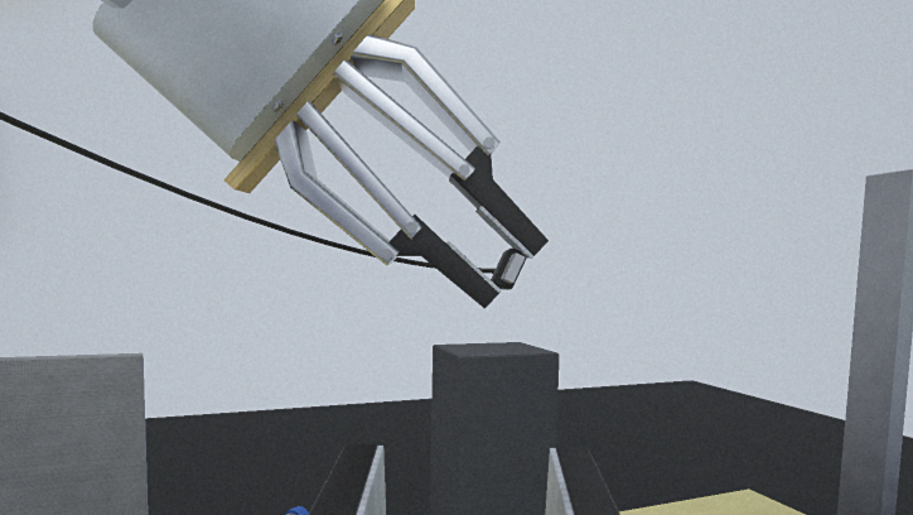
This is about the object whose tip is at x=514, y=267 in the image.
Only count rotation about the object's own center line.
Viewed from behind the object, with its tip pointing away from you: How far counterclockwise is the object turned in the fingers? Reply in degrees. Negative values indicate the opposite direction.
-18
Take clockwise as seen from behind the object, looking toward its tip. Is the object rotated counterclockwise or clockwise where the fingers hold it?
Clockwise
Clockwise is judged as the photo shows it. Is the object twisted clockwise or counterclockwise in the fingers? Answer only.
Counterclockwise
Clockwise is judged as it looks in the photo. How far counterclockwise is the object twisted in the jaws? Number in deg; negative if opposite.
18
